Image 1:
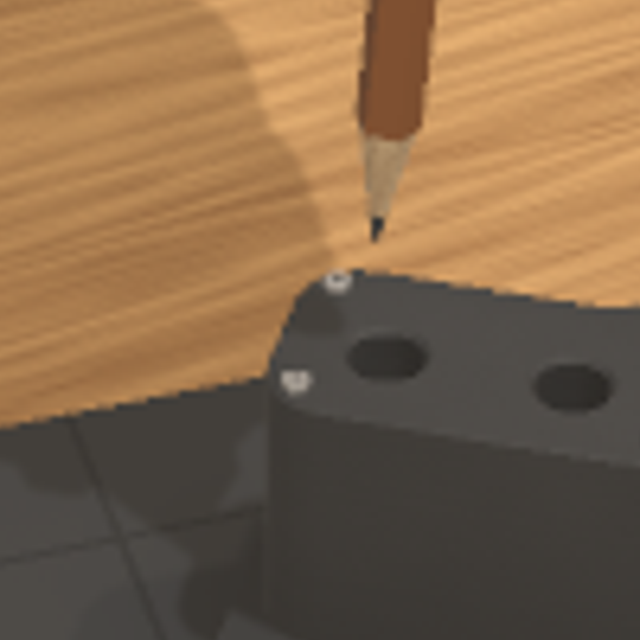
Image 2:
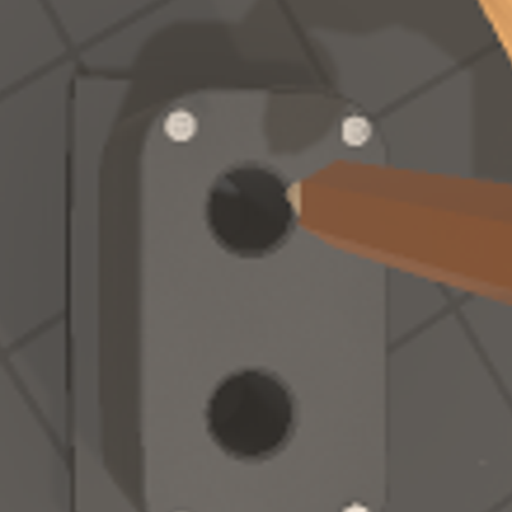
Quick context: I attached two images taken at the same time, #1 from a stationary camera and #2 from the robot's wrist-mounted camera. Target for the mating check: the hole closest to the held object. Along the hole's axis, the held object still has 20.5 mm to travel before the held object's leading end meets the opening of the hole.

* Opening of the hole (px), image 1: (386, 354)
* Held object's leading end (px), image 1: (375, 239)
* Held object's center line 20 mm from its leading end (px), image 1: (387, 127)
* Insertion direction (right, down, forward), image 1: [-0.04, 0.84, 0.54]
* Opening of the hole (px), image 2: (251, 209)
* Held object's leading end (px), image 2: (288, 192)
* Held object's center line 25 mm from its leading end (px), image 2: (347, 206)
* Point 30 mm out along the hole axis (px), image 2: (307, 209)
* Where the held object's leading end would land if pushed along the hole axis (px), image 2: (252, 194)
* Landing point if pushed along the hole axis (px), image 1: (372, 351)

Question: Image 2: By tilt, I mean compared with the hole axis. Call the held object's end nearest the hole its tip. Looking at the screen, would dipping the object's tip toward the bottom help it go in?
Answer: Yes

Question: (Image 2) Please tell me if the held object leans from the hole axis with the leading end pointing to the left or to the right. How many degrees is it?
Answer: 1° left

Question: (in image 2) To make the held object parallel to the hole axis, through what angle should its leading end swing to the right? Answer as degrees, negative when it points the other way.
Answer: 1

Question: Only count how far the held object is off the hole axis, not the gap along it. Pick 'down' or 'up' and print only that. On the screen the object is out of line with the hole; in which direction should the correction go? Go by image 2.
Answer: down

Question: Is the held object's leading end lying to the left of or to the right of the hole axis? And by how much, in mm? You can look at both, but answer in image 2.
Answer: 0.1 mm right
